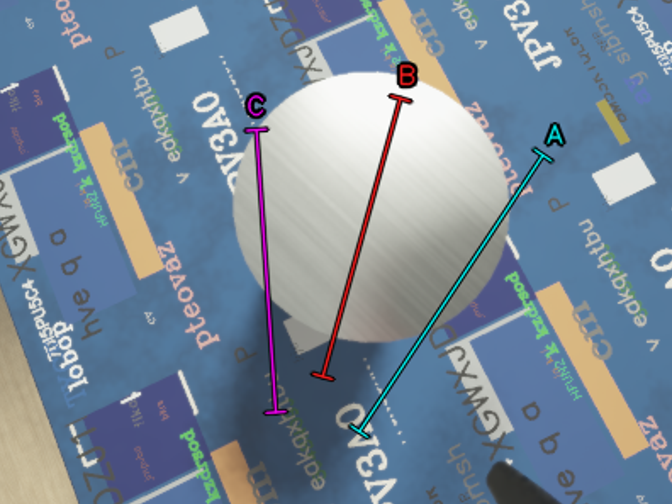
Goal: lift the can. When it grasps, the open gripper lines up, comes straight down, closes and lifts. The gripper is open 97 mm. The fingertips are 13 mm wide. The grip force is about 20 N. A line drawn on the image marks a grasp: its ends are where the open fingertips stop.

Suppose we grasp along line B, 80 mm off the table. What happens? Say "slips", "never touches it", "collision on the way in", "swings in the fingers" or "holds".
holds
